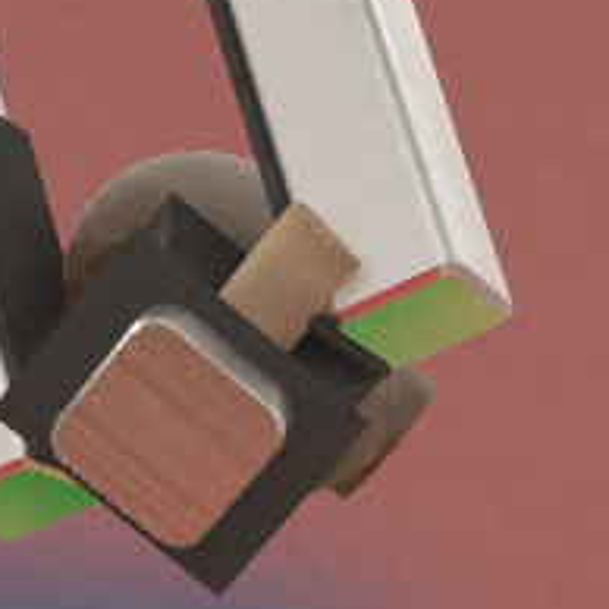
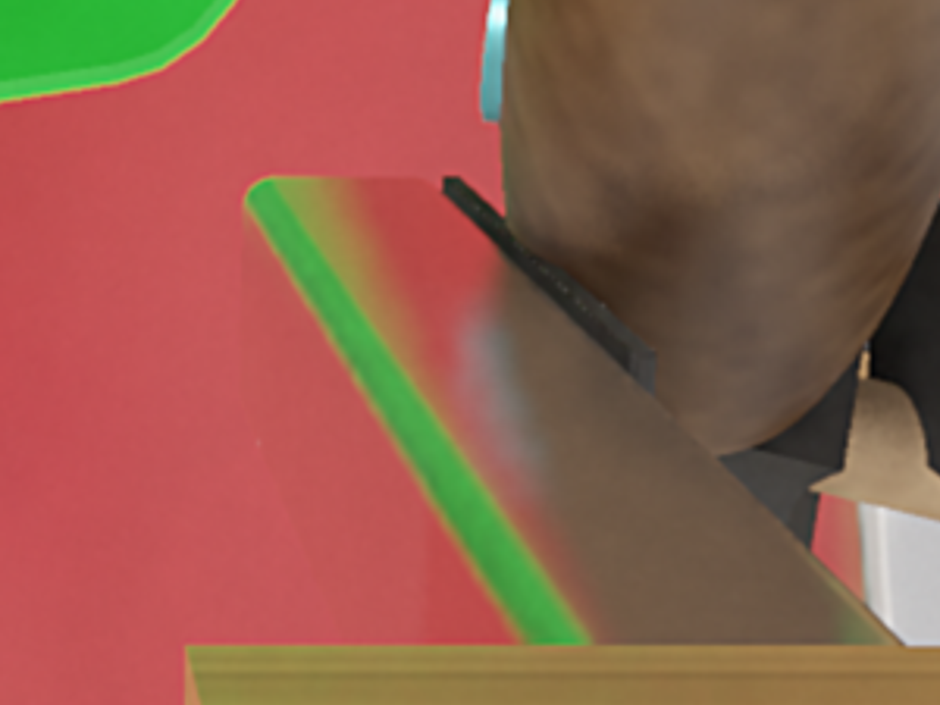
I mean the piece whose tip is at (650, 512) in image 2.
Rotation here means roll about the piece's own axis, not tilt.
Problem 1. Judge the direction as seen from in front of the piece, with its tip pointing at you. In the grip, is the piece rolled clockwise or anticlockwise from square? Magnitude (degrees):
Anticlockwise, 24°

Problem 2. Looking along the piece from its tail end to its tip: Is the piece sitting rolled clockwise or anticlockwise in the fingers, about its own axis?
Clockwise

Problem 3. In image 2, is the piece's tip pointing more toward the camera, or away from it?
Away
